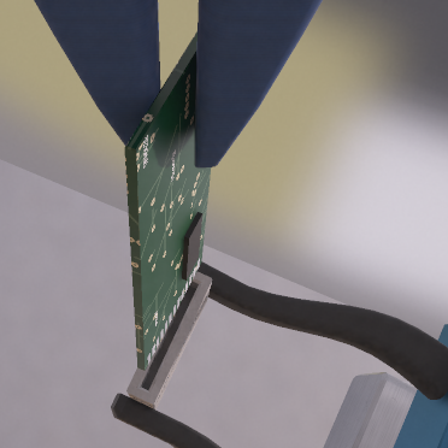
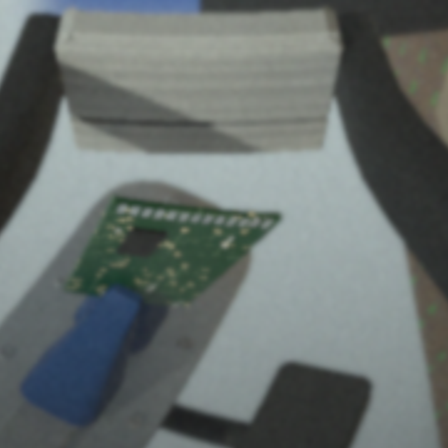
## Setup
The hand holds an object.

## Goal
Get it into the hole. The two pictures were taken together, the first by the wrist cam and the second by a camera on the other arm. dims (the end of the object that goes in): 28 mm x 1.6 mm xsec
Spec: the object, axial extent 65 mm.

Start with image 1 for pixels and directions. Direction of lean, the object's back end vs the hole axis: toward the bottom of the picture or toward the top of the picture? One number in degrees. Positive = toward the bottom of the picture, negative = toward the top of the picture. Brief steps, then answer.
Tip at (170, 313)
50 mm back along its center line: (176, 151)
If it were straight, that would be at (173, 239)
The difference has a component of 93.0 px toward the top of the picture
At about 6.71 px/mm, that's 93.0 / 6.71 = 13.9 mm
Its back end leans asin(13.9 / 50) = 16° that way, so its tip points toward the bottom of the picture
So: -16

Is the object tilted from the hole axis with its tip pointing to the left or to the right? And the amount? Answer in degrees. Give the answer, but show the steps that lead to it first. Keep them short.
Tip at (170, 313)
50 mm back along its center line: (176, 151)
If it were straight, that would be at (173, 239)
The difference has a component of 2.9 px to the right
At about 7.01 px/mm, that's 2.9 / 7.01 = 0.4 mm
Its back end leans asin(0.4 / 50) = 0° that way
So: 0°

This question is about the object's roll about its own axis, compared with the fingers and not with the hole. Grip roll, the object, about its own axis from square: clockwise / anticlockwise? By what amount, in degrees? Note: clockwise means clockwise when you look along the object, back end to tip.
clockwise, 25°

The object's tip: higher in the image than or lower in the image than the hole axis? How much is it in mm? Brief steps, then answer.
Tip at (170, 313), hole at (170, 334)
Gap along the axis ≈ 23.8 mm
Pushed straight in, it lands at (169, 334)
Its miss has a component of 0.2 px toward the bottom of the picture
Scale that way ≈ 4.13 px/mm
Offset = 0.2 / 4.13 = 0.0 mm
So: 0.0 mm
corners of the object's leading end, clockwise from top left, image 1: (194, 260), (201, 262), (144, 371), (137, 368)
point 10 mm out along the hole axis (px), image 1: (170, 326)
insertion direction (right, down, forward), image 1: [-0.02, 0.15, 0.99]
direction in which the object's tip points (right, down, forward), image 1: [-0.03, 0.41, 0.91]
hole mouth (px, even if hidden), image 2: (199, 134)
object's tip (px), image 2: (199, 209)
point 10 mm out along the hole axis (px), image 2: (199, 169)
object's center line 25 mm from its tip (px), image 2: (164, 252)
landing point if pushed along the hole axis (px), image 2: (199, 134)
